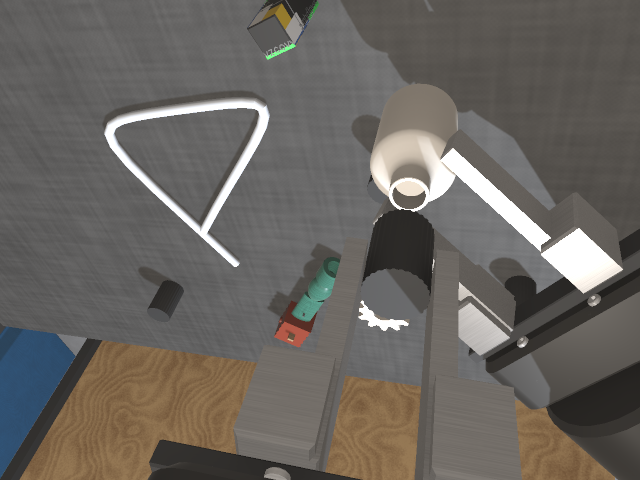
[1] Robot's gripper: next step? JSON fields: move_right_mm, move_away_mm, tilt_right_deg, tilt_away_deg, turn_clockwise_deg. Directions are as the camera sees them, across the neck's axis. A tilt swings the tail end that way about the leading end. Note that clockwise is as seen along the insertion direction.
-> {"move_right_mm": 0.0, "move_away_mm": -0.1, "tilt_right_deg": 0, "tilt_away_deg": 0, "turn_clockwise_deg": 0}
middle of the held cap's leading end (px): (403, 234)
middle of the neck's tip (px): (408, 195)
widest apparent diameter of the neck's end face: 41 px
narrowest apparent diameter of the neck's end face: 34 px
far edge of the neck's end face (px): (406, 212)
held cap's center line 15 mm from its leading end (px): (399, 262)
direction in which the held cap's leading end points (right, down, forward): [0.19, -0.59, 0.78]
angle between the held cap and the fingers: 0°
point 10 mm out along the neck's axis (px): (406, 210)
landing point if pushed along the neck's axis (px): (408, 195)
